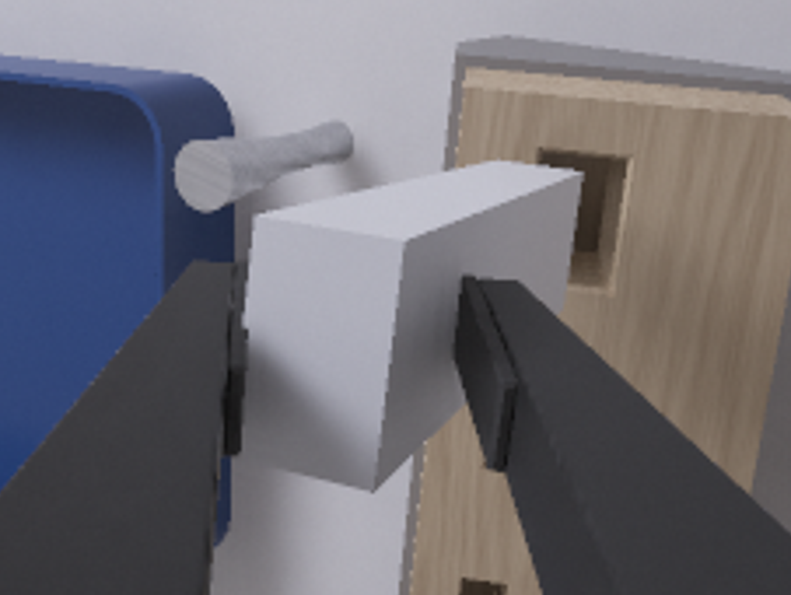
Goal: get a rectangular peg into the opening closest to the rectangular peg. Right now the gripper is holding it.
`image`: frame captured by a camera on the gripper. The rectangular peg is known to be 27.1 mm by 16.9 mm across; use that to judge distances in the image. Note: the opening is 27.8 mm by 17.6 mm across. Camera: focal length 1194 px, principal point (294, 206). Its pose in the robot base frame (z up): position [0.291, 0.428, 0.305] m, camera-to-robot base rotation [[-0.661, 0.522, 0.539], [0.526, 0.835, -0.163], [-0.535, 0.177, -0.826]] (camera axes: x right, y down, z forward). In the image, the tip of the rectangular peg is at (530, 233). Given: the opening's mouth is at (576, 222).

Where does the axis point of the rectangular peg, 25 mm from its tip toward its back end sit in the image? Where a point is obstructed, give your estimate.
(502, 248)
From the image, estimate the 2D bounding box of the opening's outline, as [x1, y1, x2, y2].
[525, 152, 628, 290]
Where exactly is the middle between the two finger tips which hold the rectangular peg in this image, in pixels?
(352, 305)
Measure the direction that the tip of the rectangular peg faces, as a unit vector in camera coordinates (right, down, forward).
[0.38, -0.09, 0.92]
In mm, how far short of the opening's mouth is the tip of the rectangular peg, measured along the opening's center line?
Can't tell exactly at this size: about 0 to 27 mm. A closer look would settle it.
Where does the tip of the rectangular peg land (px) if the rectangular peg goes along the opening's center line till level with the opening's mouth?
(527, 217)
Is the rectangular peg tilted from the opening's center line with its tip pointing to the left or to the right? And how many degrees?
13.8° right
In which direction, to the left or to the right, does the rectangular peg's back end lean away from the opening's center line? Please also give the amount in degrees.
13.8° left
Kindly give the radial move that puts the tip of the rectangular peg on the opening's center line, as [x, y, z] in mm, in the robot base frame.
[-6.6, 6.2, -4.0]
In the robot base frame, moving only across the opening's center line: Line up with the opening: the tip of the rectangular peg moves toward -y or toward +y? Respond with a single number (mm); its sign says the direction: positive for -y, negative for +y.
-6
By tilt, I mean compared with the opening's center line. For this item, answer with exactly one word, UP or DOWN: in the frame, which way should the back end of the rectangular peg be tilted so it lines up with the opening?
DOWN
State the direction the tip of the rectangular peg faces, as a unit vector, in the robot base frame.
[0.20, -0.02, -0.98]
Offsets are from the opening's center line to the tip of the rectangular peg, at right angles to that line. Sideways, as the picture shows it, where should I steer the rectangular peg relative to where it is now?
Further right
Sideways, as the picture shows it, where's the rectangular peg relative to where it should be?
Too far left
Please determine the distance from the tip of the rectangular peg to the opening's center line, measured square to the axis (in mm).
10
